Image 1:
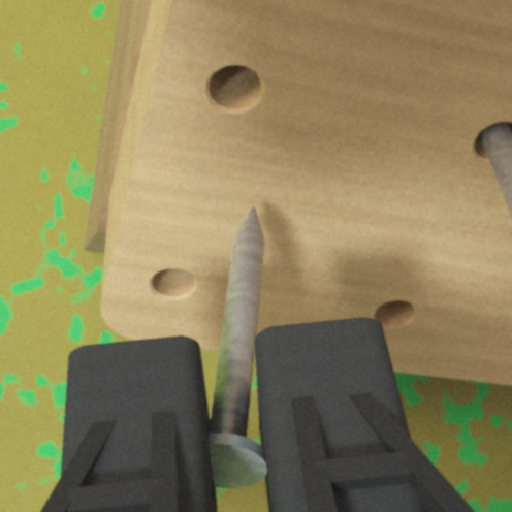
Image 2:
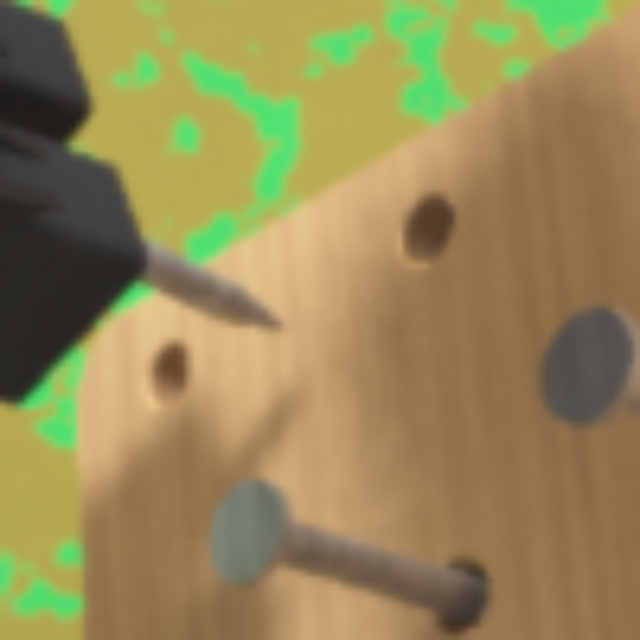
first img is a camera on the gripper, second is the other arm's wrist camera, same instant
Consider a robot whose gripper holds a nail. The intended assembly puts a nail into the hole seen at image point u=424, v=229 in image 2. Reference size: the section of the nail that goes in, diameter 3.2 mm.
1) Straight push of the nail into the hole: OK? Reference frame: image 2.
Not yet. Tilt the nail's tail end 5° toward the bottom of the picture and 7° toward the viewer, pivoting on its tip. Move the nail 10.8 mm toward the top of the picture and 6.0 mm toward the viewer. Then slide it straight in.
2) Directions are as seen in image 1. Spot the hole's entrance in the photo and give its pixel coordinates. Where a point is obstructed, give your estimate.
(235, 89)
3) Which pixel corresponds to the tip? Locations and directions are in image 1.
(253, 208)
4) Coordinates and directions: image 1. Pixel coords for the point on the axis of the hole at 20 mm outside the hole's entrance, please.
(246, 230)
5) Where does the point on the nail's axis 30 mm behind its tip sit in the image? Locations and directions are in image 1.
(224, 459)
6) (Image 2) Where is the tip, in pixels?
(282, 328)
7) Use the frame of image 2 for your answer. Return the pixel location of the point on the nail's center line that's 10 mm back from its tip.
(180, 278)
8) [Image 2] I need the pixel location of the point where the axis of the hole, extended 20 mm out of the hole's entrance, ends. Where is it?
(225, 147)
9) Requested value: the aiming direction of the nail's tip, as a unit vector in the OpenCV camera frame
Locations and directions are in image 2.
[0.81, 0.34, 0.48]
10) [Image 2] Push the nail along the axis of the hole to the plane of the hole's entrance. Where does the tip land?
(323, 343)
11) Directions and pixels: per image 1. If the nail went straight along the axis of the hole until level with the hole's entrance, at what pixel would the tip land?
(250, 181)
